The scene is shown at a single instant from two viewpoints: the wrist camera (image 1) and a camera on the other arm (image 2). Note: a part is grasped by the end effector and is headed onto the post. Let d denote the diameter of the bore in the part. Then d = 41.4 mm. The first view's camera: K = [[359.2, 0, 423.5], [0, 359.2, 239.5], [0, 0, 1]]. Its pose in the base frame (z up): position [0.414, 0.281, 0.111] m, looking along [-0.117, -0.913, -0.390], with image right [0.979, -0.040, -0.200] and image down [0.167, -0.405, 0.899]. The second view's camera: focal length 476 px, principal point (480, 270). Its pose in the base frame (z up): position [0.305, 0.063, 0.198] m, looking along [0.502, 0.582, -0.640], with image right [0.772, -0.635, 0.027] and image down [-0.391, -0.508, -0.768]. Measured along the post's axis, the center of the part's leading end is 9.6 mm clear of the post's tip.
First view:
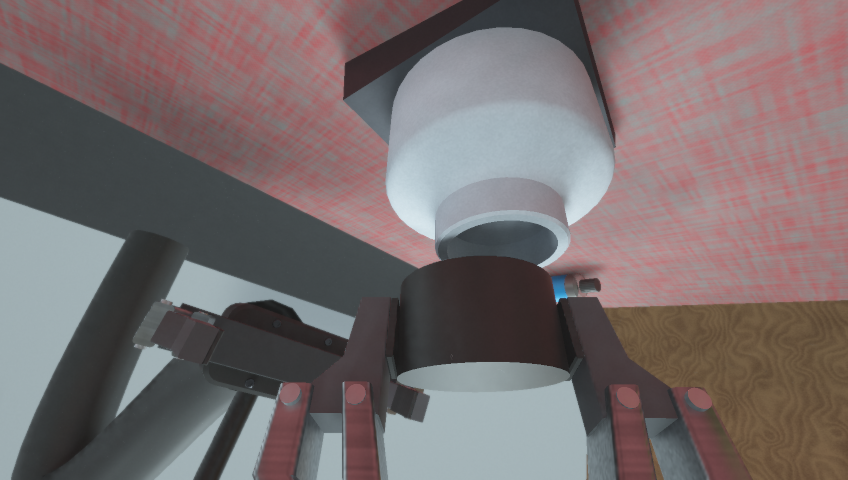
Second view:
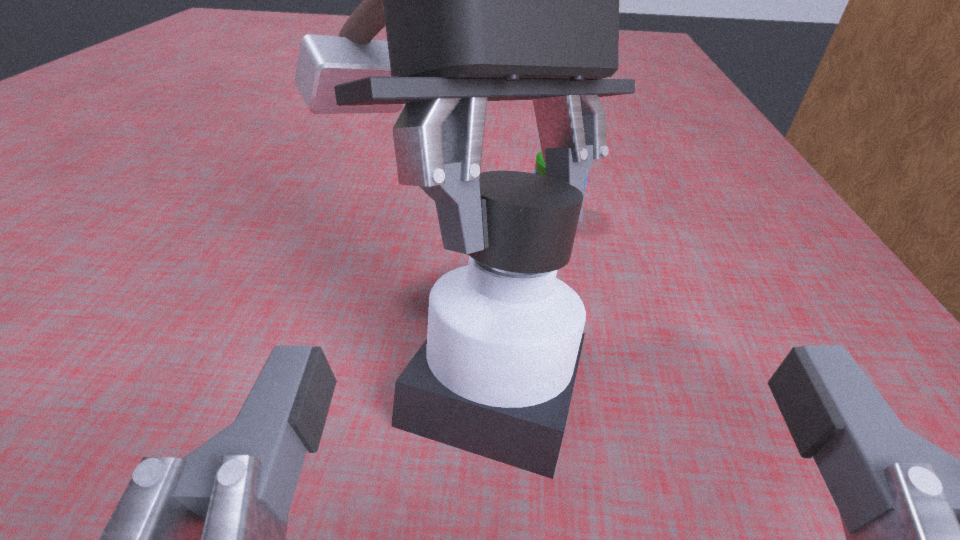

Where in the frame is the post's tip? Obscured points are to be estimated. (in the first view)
(501, 250)
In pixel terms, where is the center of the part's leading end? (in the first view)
(474, 289)
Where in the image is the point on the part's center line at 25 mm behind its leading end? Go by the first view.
(480, 375)
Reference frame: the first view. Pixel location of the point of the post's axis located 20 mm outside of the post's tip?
(507, 314)
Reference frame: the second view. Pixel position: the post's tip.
(513, 257)
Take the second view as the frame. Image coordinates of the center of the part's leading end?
(515, 248)
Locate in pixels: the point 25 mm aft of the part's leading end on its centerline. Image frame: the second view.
(524, 190)
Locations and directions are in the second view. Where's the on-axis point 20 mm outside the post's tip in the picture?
(519, 215)
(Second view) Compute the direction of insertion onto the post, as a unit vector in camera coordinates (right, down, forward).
[-0.10, 0.88, 0.46]
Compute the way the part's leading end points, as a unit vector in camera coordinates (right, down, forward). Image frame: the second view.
[-0.11, 0.88, 0.46]
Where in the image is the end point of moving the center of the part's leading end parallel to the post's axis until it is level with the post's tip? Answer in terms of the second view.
(512, 268)
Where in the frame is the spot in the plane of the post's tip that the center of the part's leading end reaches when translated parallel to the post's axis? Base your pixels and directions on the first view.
(472, 261)
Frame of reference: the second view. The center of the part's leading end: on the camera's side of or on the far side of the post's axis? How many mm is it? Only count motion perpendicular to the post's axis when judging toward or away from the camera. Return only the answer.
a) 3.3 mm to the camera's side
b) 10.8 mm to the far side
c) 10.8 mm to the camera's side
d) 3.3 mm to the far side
c
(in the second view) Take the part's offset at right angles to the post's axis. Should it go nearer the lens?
No
